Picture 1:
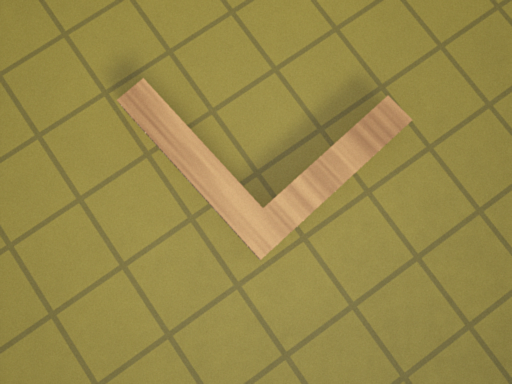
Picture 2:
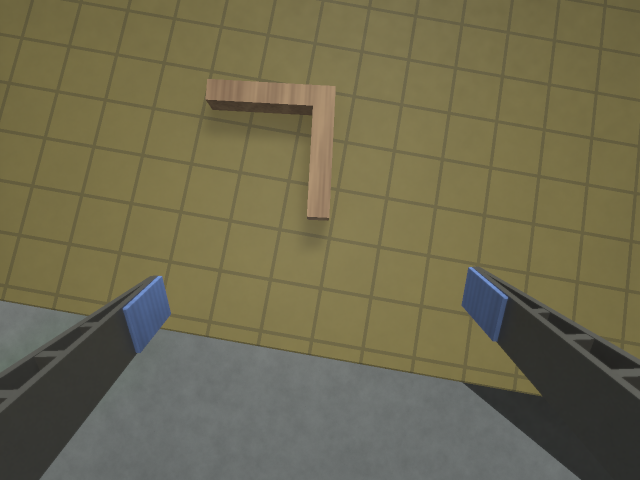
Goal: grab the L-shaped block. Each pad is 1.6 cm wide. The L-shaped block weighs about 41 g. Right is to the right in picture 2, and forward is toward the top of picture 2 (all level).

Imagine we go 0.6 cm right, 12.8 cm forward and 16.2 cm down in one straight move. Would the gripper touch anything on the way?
Yes.
